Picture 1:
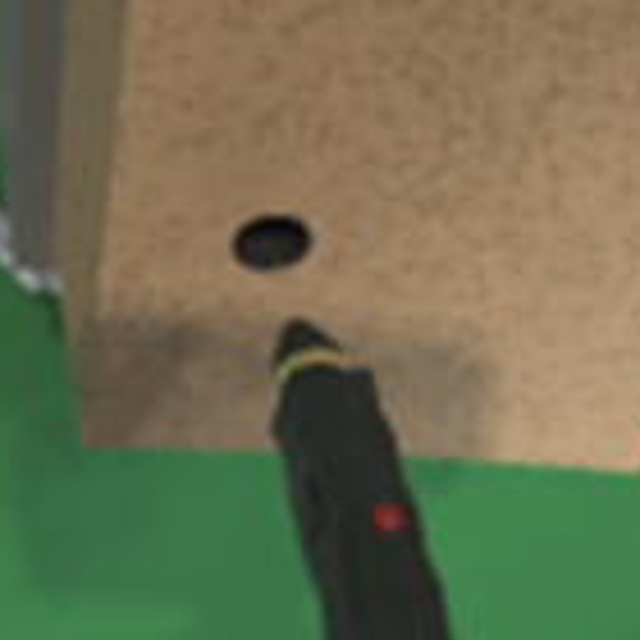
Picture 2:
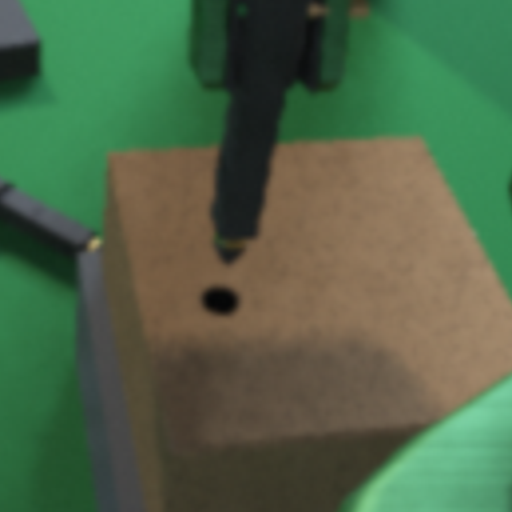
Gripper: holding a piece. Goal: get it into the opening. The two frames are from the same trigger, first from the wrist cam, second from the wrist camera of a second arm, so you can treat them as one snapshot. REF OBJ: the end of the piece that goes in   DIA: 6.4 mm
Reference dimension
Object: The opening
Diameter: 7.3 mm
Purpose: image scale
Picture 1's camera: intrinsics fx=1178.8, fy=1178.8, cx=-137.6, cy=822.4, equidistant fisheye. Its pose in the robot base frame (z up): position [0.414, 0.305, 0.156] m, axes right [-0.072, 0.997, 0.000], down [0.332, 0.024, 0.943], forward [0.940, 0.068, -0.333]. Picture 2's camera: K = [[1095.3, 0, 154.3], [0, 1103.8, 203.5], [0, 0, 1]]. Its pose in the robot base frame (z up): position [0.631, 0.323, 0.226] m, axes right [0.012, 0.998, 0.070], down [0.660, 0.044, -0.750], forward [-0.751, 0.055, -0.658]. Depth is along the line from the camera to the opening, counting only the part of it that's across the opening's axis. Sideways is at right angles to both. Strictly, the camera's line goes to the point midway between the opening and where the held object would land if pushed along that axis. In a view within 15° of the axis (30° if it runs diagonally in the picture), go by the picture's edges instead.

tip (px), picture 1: (296, 327)
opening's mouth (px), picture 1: (272, 244)
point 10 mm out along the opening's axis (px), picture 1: (294, 319)
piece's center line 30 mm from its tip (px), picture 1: (382, 614)
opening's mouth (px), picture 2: (220, 300)
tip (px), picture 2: (226, 260)
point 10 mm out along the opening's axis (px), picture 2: (226, 263)
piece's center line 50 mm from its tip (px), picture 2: (269, 25)
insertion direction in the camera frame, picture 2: [-0.07, 0.75, 0.66]
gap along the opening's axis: 11 mm
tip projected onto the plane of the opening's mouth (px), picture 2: (220, 300)
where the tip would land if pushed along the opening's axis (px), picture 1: (272, 245)
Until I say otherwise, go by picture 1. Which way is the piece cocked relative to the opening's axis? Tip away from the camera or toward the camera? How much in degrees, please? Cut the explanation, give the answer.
away, 1 degree
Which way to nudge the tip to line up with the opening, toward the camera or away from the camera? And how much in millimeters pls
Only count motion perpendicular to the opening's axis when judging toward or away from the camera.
0 mm
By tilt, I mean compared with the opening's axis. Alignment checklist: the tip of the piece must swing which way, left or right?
right
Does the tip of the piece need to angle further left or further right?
Further right
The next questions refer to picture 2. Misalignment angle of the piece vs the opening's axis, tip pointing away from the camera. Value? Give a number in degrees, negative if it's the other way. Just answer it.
-2
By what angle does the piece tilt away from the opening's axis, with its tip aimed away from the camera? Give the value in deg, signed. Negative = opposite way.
-2
